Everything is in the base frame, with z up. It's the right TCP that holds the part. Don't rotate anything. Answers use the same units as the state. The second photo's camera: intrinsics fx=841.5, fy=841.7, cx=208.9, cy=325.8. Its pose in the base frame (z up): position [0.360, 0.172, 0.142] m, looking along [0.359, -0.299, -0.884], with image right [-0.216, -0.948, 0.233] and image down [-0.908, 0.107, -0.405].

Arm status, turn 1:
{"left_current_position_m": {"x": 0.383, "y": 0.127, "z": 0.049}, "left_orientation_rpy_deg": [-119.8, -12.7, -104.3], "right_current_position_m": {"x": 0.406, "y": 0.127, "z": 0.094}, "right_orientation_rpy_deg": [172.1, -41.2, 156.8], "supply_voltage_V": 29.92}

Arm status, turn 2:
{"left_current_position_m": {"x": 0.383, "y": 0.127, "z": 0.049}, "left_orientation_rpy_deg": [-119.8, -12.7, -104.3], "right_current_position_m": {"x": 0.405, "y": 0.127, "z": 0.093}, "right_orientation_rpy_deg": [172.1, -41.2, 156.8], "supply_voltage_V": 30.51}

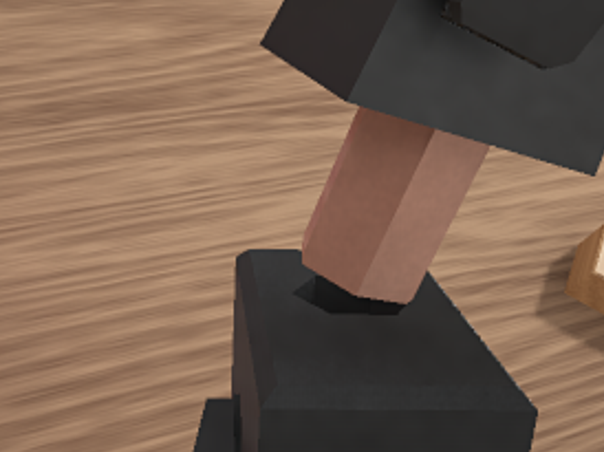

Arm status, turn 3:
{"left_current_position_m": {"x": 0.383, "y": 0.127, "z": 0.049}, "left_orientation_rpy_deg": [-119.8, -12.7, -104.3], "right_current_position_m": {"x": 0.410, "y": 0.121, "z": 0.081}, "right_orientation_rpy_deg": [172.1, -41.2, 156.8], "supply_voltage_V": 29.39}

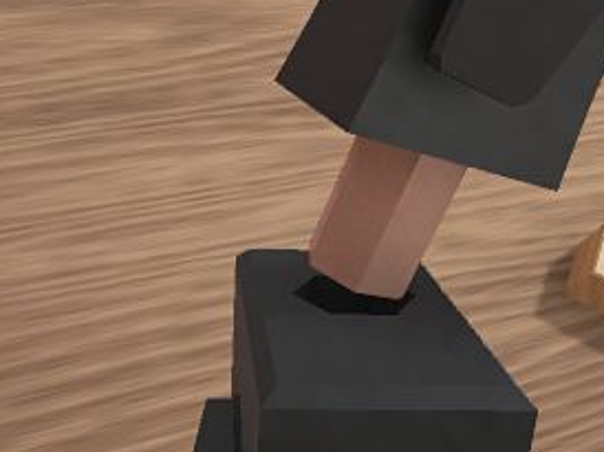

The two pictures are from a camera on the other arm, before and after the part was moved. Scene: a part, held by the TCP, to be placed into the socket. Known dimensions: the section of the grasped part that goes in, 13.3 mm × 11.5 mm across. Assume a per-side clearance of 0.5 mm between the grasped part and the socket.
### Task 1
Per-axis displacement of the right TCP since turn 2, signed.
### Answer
{"x": 0.005, "y": -0.006, "z": -0.012}
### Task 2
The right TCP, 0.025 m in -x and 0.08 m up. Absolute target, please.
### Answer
{"x": 0.385, "y": 0.121, "z": 0.161}
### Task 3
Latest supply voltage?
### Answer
29.39 V
